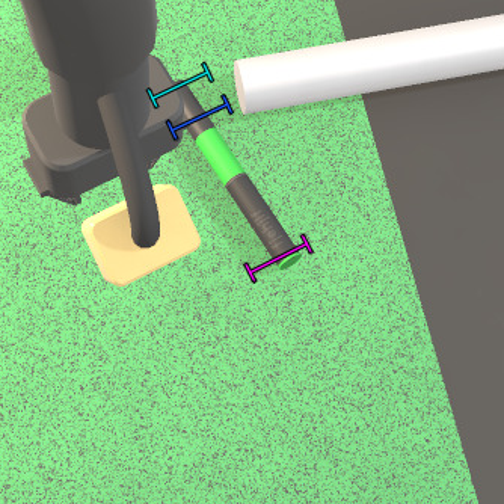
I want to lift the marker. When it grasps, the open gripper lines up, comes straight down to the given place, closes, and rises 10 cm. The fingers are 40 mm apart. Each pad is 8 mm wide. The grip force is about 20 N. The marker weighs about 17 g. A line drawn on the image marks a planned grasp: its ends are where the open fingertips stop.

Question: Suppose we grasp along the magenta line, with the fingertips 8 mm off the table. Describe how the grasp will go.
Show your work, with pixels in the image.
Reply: Open fingertips: (250, 272) and (306, 243)
Way in: clear.
The fingers overlap it by 8 mm from their tips.
Width at the pads: 15 mm
Once gripped, the pads press on it about 5° from head-on.
Weight: about 17 g
Center of mass: (230, 172), 65 mm horizontally from the middle of where it's gripped
The pads can hold that.
Answer: It's held firmly, and lifts cleanly.
